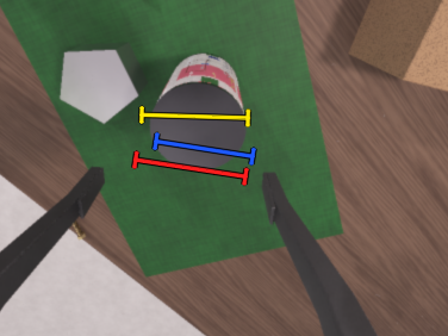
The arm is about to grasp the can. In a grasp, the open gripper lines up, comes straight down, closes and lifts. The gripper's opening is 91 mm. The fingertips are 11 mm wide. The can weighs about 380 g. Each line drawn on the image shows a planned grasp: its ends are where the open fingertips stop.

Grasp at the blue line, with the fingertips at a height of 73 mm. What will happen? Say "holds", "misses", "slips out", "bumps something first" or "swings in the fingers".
slips out
